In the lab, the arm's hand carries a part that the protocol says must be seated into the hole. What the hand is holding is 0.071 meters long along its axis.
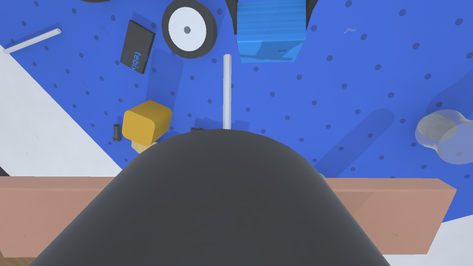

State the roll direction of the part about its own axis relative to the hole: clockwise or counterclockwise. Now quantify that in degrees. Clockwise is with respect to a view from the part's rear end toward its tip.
Unclear from this view: somewhere between 44° clockwise and 15° counterclockwise. A closer look or another angle would help.
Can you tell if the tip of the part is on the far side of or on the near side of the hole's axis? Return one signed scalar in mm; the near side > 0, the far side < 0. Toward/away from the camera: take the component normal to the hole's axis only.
-2.9
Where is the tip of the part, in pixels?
(227, 55)
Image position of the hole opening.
(282, 51)
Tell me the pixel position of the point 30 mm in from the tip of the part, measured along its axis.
(227, 110)
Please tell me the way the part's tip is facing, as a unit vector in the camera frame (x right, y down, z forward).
[0.01, -1.00, 0.01]
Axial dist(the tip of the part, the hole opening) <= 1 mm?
Yes
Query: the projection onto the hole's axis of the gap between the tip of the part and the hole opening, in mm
0.2 mm
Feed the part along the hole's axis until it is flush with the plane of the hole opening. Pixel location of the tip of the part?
(227, 54)
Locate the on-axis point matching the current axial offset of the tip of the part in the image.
(282, 51)
